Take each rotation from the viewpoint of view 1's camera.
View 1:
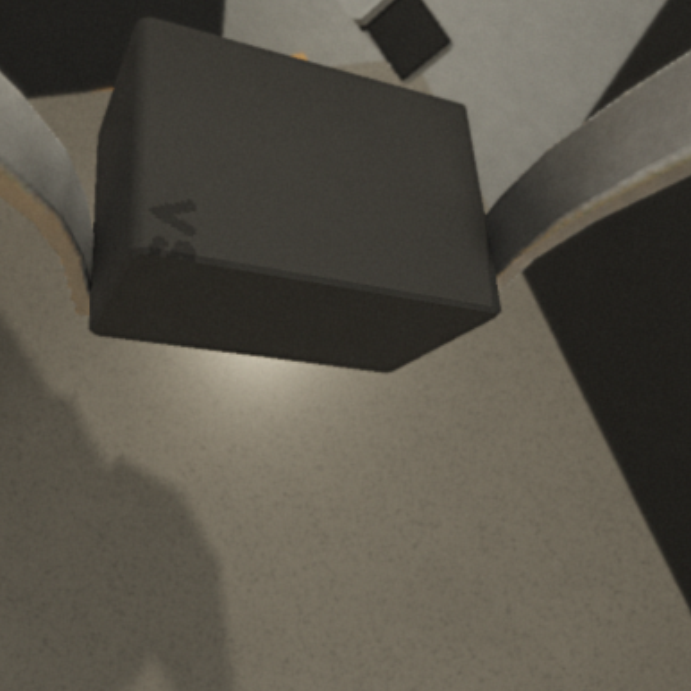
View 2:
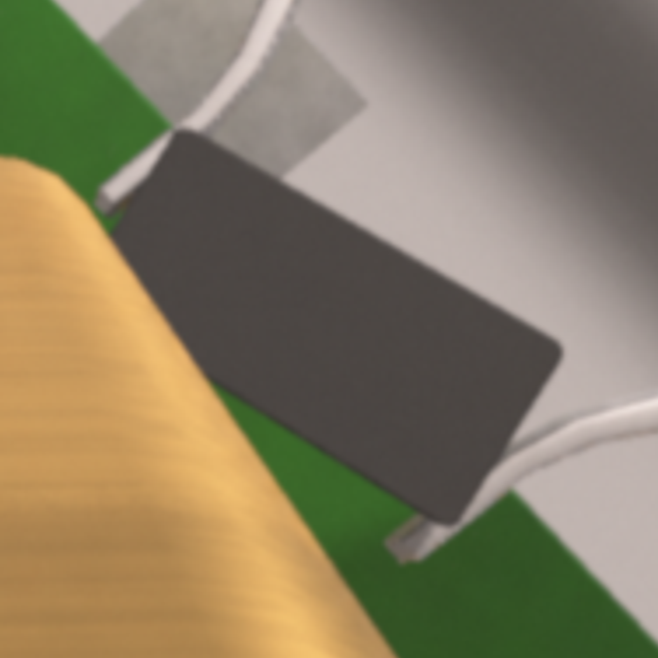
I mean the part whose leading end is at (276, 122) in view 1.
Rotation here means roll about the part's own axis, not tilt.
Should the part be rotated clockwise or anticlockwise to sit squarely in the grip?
Anticlockwise
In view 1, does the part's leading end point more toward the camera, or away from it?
Away
